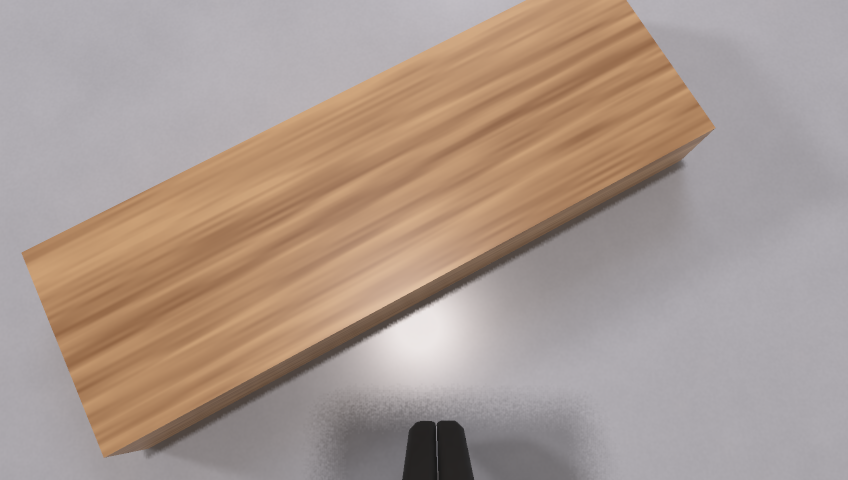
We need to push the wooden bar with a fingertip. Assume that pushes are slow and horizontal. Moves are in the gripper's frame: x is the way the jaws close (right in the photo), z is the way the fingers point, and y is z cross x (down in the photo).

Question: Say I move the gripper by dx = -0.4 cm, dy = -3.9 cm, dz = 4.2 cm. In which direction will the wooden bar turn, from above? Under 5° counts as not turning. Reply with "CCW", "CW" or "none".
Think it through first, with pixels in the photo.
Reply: The push goes from [436, 427] to [408, 160].
In the photo, it goes mostly up.
The center of mass is at [377, 202]. Projected to the push's height, it's at [378, 206].
The push's line passes right of the center of mass.
Pushing up, right of the center of mass, turns it counterclockwise.
Answer: CCW
